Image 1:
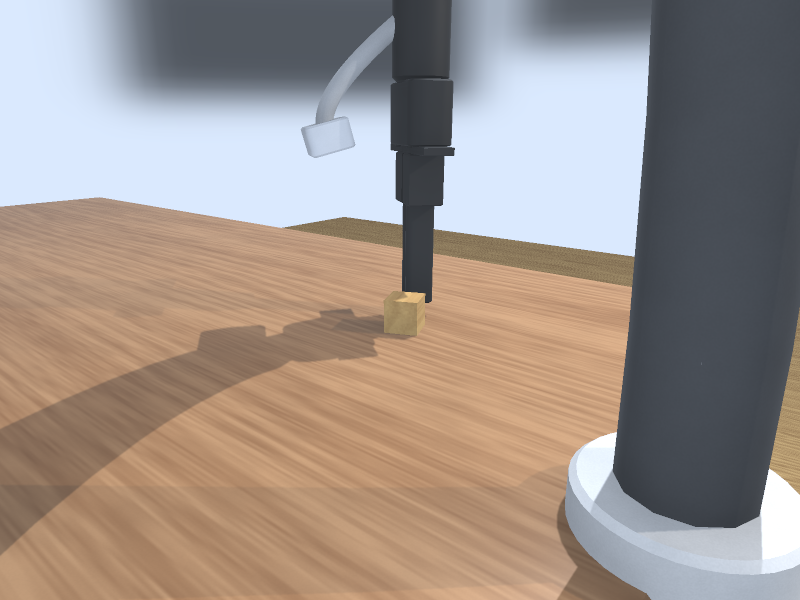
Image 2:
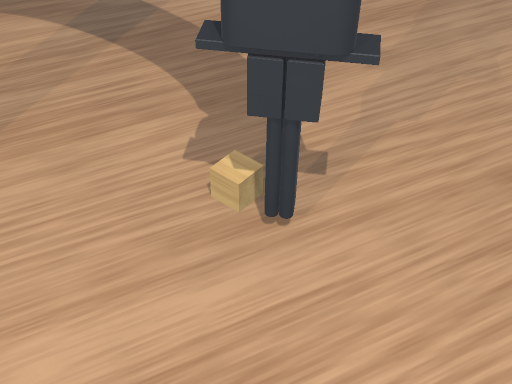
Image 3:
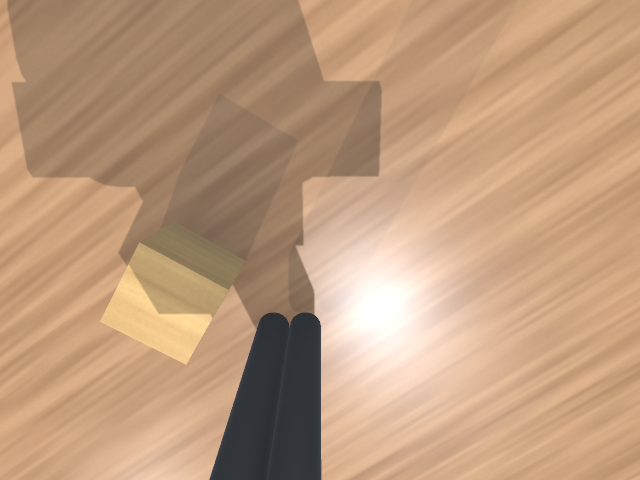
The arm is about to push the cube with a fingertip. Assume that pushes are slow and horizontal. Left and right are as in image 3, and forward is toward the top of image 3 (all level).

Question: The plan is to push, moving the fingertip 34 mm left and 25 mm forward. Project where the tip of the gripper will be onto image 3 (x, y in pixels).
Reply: [179, 270]

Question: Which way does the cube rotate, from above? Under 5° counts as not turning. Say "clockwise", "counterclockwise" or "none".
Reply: counterclockwise
